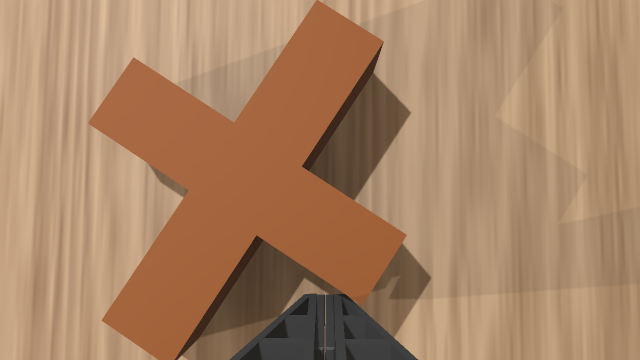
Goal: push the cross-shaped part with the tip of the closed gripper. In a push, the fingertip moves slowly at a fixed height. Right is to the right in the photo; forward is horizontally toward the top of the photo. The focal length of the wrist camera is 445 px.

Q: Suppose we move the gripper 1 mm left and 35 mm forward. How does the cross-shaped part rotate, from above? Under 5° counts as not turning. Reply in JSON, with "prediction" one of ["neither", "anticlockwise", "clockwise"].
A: {"prediction": "anticlockwise"}
